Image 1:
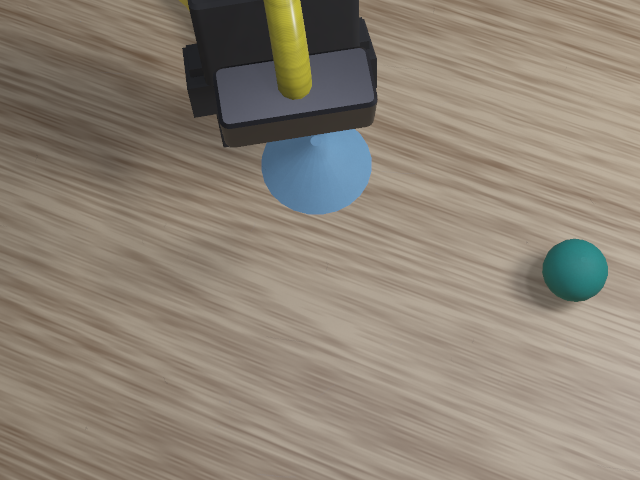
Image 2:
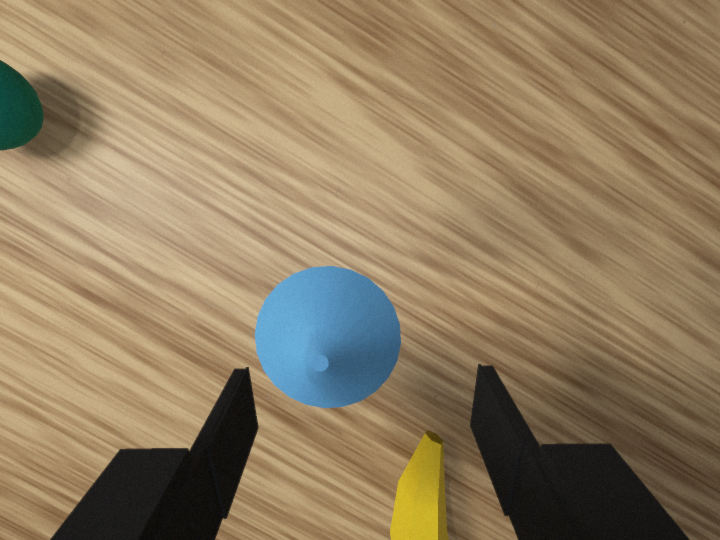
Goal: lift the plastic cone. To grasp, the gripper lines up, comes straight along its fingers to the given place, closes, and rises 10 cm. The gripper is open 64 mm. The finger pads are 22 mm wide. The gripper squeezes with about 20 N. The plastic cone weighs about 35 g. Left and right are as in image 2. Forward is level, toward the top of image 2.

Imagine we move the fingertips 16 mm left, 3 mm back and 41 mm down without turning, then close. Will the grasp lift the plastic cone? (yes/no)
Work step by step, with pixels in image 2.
Open fingertips: [247, 356] and [402, 354]
Their height above the table: 17 mm
Way in: clear.
The fingers overlap it by 12 mm from their tips.
They meet a corner or a slope.
That's too steep for friction to hold.
Answer: no

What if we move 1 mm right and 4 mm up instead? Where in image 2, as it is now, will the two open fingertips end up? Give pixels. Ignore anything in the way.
[252, 404] and [480, 402]

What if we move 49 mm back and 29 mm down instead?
[281, 481] and [444, 480]

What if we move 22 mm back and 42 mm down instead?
[287, 400] and [438, 399]

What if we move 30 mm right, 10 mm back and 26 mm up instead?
[357, 499] and [650, 496]

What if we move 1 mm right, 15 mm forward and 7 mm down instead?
[261, 341] and [470, 338]

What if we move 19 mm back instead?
[256, 460] and [471, 458]

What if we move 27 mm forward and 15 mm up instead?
[229, 322] and [499, 319]
